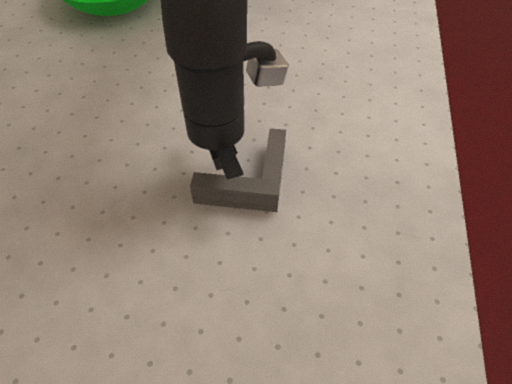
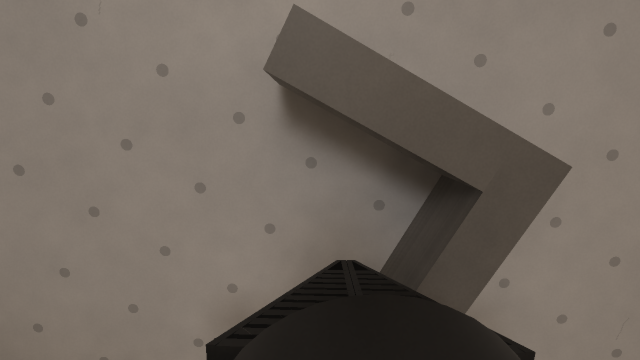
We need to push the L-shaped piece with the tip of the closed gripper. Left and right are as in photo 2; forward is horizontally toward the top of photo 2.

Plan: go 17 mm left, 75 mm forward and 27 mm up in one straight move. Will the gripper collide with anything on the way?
No.
